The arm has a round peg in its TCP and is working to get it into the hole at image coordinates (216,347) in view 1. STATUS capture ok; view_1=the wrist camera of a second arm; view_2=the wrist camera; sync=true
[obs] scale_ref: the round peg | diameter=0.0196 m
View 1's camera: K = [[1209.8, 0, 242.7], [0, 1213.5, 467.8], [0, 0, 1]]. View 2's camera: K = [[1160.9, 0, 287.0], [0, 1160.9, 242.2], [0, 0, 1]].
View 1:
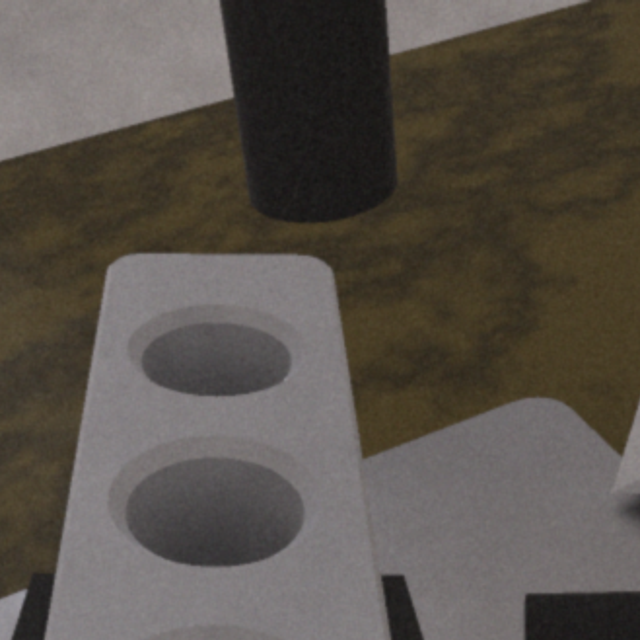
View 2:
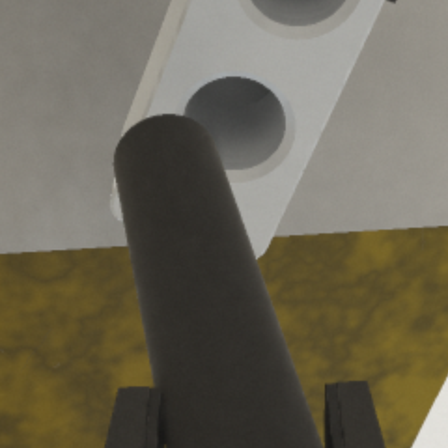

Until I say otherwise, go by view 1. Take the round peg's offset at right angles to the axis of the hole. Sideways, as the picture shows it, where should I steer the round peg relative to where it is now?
Further left

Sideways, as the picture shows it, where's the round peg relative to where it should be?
Too far right

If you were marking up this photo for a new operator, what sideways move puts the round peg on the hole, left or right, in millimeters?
Left, 13.8 mm

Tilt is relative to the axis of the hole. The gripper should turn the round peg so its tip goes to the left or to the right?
So the tip goes to the left.

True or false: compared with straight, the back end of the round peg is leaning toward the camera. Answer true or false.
true

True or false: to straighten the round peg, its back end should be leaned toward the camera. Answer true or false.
false

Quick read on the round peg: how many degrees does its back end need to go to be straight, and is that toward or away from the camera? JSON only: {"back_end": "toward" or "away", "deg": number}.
{"back_end": "away", "deg": 4}
